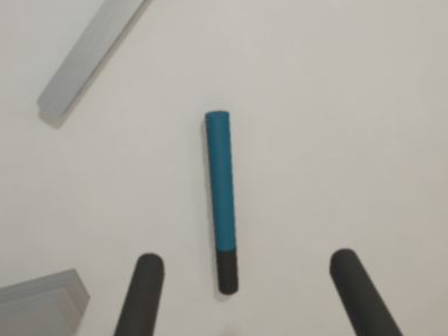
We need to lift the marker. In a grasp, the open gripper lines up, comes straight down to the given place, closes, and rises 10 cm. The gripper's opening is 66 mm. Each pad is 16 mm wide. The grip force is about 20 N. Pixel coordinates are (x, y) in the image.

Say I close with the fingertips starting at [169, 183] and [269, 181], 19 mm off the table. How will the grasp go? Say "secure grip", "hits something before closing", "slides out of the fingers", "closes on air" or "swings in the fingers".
closes on air
